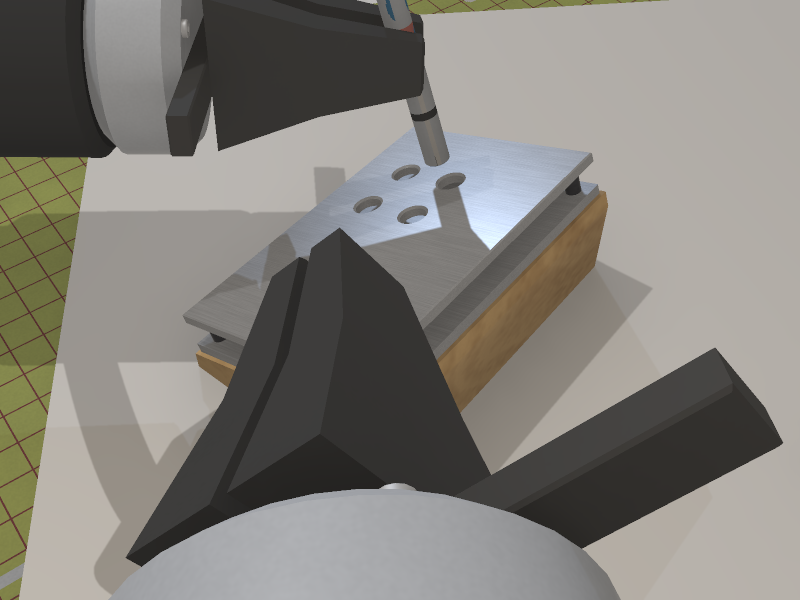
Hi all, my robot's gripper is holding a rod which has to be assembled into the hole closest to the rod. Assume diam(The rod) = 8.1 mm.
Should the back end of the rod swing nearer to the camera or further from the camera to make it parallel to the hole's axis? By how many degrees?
further, 1°
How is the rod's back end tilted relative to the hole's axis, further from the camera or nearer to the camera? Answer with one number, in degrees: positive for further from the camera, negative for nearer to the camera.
-1
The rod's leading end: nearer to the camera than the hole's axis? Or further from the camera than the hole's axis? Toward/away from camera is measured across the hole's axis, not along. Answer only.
further
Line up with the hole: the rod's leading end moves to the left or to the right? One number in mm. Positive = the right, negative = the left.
2.1
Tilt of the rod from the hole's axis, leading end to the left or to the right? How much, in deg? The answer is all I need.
0°
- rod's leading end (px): [437, 160]
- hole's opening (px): [450, 180]
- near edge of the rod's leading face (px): [439, 166]
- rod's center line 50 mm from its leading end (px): [394, 11]
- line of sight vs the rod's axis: 61°
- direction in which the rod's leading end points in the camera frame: [0.27, 0.76, 0.59]
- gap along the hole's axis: 6.4 mm
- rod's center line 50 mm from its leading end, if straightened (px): [393, 10]
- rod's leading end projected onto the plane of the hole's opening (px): [442, 177]
